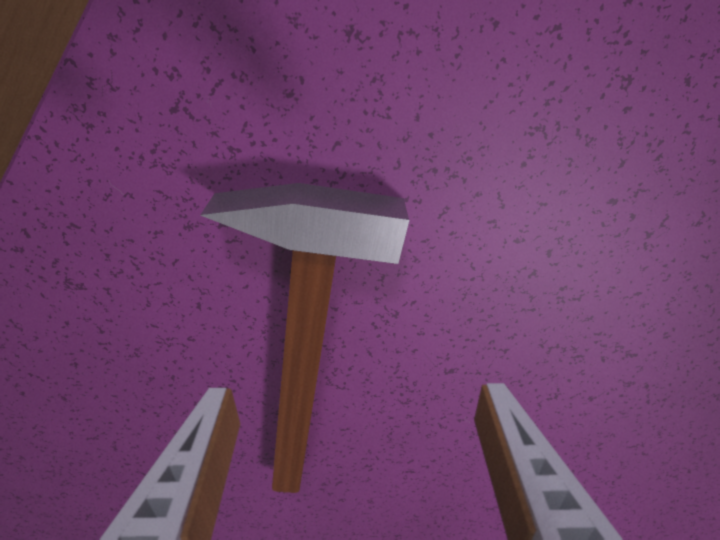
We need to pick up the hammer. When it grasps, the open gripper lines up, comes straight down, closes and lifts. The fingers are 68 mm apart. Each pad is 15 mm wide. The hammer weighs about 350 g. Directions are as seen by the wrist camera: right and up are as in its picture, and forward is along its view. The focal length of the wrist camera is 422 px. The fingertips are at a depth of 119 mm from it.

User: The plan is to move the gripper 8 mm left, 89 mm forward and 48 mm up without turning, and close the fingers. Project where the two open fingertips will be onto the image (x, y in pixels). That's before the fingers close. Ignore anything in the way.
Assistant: [273, 249] and [411, 247]

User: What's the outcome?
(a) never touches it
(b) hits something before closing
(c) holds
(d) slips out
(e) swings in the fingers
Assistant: c

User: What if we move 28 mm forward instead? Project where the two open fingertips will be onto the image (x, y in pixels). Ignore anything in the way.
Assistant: [260, 379] and [454, 376]

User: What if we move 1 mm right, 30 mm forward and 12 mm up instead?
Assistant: [264, 346] and [457, 343]

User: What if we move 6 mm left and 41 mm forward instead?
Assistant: [252, 370] and [431, 368]

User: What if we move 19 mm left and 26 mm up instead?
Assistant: [170, 313] and [410, 310]
